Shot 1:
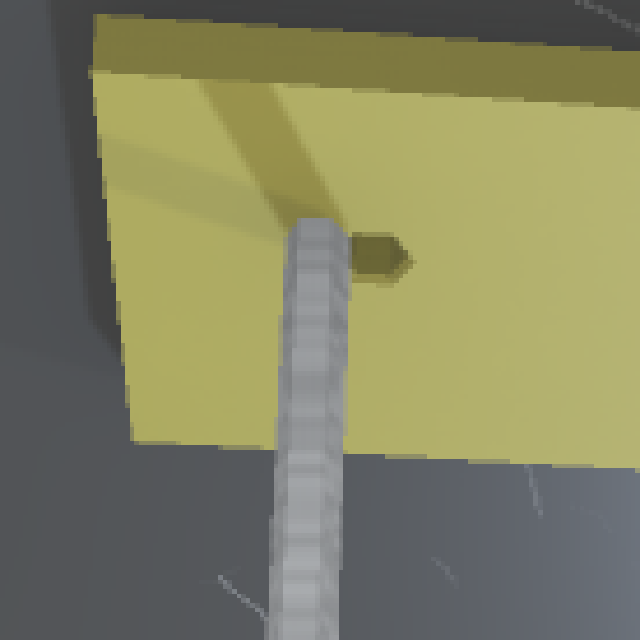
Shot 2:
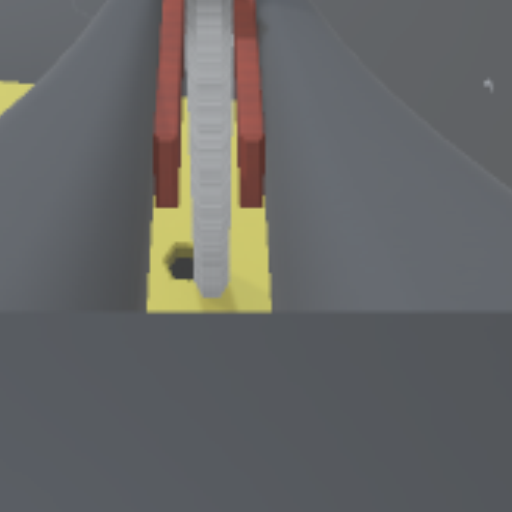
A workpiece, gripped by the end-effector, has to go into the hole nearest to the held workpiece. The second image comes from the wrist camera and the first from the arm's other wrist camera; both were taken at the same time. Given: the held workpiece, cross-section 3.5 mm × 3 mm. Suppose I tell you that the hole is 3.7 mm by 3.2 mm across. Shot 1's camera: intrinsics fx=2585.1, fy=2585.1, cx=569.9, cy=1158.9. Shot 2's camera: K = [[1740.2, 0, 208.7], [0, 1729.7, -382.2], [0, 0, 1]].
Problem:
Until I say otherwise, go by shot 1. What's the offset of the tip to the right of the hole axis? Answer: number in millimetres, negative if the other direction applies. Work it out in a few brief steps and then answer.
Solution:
Tip at (318, 235), hole at (372, 259)
Gap along the axis ≈ 0.2 mm
Pushed straight in, it lands at (318, 233)
Its miss has a component of 55.5 px left
Scale that way ≈ 18.93 px/mm
Offset = 55.5 / 18.93 = 2.9 mm
=> -2.9
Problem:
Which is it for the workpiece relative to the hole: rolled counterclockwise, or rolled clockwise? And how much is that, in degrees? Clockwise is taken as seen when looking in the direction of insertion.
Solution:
5 deg counterclockwise
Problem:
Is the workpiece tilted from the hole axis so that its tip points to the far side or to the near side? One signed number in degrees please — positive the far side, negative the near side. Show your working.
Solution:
If it were straight, the workpiece would be seen about 50° from end-on
It's seen about 49° from end-on
Its tail end leans 50 - 49 = 1° to the near side, so its tip points to the far side
=> 1
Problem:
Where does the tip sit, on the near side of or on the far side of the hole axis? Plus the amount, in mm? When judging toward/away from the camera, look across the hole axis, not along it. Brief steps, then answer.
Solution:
Shot 1: tip at (318, 235), hole at (372, 259)
Shot 2: tip at (211, 282), hole at (184, 262)
Let g be the gap along the axis, d the offset away from shot 1's camera, and s the offset to the right in shot 1
s ≈ -2.9 mm
In shot 1 it looks -1.0 mm out along the axis: 0.77 g + 0.64 d + 0.01 s = -1.0
In shot 2 it looks -2.0 mm out along the axis: 0.31 g + 0.94 d + 0.14 s = -2.0
Solving: g = 0.2 mm, d = -1.8 mm
=> 1.8 mm to the near side
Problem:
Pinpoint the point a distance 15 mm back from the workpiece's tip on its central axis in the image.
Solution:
(308, 471)
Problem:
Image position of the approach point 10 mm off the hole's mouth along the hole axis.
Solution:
(367, 415)
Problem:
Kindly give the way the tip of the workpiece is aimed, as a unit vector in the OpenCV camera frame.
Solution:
[0.00, -0.93, 0.37]
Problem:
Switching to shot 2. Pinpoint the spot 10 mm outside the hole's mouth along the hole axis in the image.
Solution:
(183, 227)
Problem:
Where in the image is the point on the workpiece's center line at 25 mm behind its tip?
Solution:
(210, 197)
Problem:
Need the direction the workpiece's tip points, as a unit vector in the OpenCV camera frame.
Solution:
[0.00, 0.60, 0.80]
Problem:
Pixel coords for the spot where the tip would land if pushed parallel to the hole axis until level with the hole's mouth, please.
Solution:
(211, 282)
